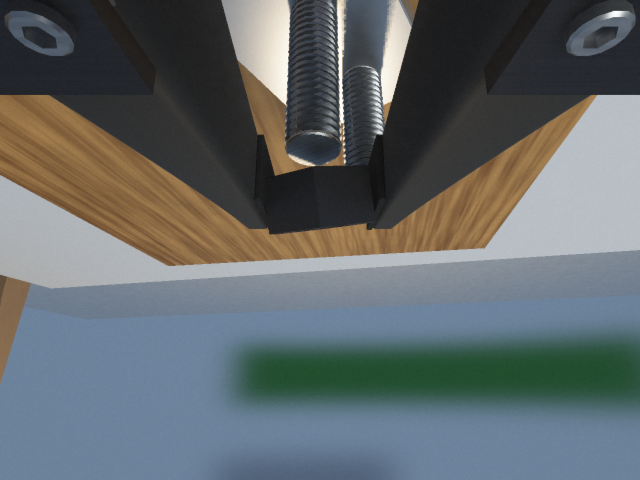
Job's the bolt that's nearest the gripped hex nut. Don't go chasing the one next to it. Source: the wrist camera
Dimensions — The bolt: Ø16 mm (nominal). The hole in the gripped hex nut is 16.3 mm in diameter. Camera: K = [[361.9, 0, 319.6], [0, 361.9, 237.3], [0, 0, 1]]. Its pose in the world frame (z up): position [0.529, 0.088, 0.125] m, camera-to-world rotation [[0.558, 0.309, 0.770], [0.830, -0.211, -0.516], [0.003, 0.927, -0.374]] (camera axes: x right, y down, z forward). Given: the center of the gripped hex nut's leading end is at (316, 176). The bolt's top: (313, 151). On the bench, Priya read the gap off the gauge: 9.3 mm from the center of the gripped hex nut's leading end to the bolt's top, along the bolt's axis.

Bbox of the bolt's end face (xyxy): [286, 134, 339, 165]
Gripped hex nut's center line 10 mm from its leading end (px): (321, 214)
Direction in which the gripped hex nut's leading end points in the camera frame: [-0.12, -0.99, -0.01]
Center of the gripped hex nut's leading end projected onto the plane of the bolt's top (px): (316, 146)
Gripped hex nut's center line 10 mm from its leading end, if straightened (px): (316, 211)

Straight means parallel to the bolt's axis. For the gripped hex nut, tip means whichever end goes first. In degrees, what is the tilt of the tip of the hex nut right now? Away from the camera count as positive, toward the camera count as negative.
-22°

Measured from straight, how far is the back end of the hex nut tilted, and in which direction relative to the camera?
22°, away from the camera

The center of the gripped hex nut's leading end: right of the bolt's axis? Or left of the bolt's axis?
Right

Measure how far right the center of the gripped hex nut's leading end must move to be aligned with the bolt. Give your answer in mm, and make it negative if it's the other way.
-1

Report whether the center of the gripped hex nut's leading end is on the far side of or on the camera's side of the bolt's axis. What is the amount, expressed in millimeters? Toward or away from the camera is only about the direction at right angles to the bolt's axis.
Camera's side, 2 mm

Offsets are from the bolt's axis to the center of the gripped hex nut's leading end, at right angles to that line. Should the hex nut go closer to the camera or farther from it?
Farther

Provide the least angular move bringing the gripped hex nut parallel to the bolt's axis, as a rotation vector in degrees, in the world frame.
[-7, -23, 0]

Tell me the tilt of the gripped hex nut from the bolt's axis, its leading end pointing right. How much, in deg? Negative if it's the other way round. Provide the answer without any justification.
-7

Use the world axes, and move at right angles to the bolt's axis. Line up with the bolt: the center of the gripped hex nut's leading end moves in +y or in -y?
-y

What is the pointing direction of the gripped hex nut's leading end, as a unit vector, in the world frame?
[-0.38, 0.11, -0.92]
